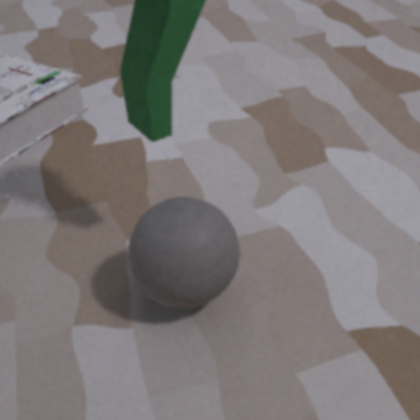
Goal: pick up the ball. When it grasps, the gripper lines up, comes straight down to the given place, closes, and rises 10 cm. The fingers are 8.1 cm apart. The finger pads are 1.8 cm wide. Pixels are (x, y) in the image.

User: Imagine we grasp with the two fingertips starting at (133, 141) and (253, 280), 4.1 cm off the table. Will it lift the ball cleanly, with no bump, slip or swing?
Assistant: No
